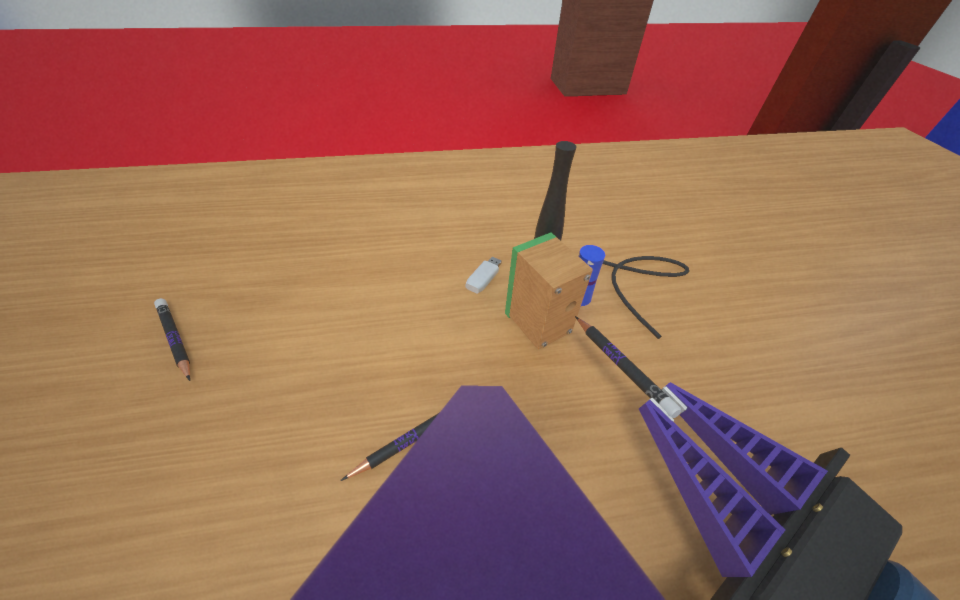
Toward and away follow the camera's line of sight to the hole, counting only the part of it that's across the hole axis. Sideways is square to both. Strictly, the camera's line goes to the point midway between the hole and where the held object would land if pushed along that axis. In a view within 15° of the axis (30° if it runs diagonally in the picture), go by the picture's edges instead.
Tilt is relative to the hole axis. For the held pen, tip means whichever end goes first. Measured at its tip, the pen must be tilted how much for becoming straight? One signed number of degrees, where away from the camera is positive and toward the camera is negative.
-15.0°
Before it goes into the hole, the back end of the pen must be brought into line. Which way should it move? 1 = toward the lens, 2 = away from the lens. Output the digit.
2
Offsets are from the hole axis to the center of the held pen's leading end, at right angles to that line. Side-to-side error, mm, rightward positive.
-3.1 mm
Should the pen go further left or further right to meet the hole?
right
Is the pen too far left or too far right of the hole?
left
